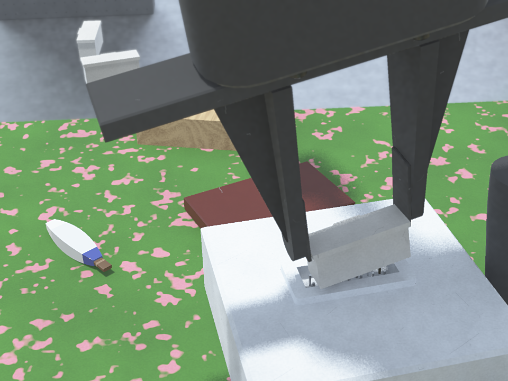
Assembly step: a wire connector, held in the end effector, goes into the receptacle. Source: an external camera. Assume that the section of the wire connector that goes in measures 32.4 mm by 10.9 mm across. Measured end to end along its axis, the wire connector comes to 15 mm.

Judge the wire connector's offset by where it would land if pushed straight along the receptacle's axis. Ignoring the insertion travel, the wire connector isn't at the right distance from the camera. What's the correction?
Move it farther from the camera.

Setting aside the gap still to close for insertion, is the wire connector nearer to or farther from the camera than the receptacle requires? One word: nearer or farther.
nearer

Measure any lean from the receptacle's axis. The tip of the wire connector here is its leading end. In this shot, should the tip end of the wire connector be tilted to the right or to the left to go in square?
It should be tilted to the left.

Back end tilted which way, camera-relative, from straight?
Toward the camera.

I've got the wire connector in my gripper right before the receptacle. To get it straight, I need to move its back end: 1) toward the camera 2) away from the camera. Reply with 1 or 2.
2

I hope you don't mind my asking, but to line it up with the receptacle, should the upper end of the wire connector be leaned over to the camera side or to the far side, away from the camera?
Far side

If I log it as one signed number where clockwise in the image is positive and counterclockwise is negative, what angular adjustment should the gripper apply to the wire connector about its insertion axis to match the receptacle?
5°

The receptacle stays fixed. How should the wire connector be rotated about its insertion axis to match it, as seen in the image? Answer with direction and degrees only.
clockwise 5 degrees

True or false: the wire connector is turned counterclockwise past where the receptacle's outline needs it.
True

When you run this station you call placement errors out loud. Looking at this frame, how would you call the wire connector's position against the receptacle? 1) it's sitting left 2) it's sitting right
2
